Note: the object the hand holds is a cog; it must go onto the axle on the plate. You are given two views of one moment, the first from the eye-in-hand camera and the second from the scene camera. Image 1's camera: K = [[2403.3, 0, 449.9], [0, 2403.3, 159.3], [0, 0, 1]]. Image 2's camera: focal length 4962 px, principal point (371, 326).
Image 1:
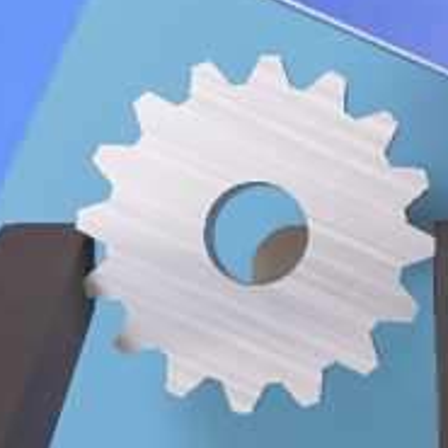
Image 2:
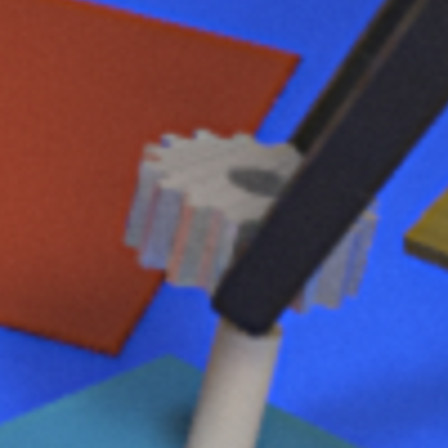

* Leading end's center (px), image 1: (263, 235)
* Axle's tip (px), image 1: (296, 270)
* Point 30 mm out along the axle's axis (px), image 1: (274, 267)
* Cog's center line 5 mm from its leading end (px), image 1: (259, 234)
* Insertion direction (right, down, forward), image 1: [-0.02, 0.05, 1.00]
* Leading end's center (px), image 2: (241, 259)
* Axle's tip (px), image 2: (251, 324)
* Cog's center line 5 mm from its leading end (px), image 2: (253, 214)
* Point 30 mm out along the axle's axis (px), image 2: (320, 51)
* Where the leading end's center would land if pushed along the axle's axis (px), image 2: (225, 325)
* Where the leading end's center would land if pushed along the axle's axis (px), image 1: (269, 237)
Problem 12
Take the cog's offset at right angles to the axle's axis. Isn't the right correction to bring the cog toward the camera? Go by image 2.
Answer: No
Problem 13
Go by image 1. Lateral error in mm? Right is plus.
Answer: -2.0 mm
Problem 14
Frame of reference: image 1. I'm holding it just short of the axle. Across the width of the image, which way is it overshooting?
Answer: To the left.
